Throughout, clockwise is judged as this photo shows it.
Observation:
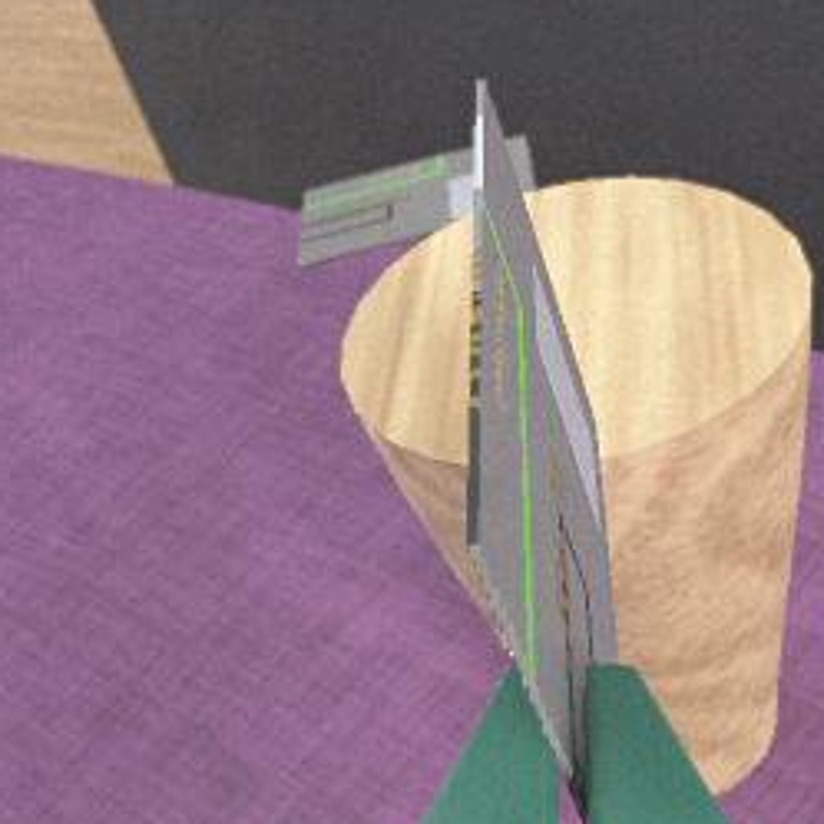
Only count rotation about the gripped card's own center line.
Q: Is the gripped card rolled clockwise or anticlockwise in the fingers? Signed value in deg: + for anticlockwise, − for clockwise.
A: 16

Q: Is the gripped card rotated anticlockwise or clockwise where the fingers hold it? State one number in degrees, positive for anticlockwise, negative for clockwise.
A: 16

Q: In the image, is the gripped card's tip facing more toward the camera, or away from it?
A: away
